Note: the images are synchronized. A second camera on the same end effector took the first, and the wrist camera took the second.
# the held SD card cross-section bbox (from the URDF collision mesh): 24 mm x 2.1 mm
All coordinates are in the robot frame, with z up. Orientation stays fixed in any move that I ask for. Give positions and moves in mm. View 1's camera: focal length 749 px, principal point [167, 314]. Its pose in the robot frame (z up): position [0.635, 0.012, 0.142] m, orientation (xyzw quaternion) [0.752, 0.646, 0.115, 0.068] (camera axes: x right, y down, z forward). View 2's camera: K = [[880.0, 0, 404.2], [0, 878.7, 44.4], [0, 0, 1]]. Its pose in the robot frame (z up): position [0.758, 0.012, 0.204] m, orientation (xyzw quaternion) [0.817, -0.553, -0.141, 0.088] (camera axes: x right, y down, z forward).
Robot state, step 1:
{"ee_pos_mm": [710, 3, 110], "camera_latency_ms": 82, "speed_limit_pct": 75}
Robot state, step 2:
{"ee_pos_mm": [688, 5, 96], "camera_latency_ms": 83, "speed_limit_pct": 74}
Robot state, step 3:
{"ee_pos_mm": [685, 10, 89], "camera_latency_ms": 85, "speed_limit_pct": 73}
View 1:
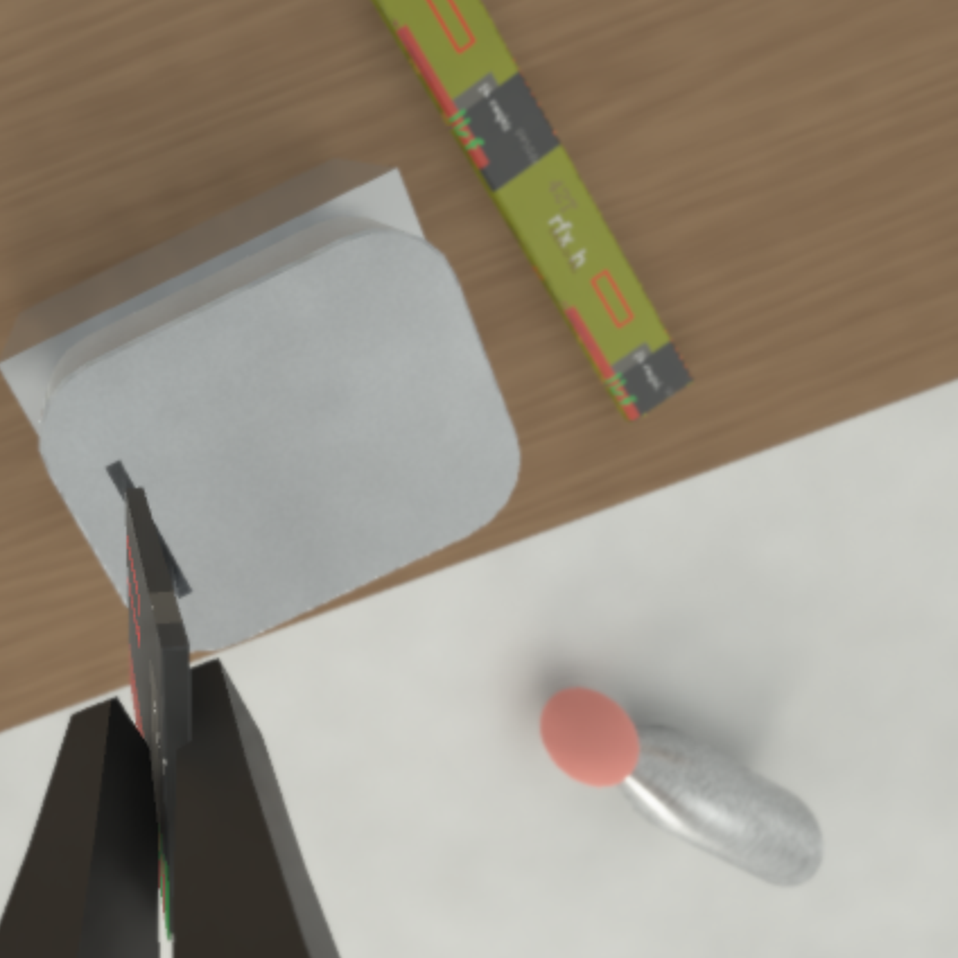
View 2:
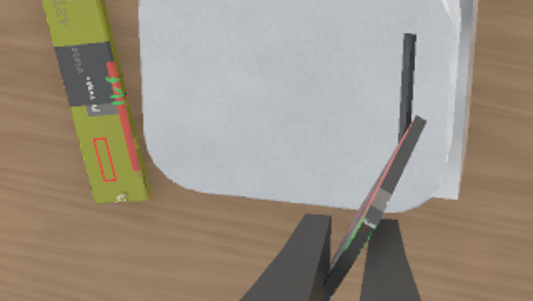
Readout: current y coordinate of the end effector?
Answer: 10 mm
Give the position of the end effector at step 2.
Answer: [688, 5, 96]
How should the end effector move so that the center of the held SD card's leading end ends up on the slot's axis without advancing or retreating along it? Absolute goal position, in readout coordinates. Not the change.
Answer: [691, 12, 89]
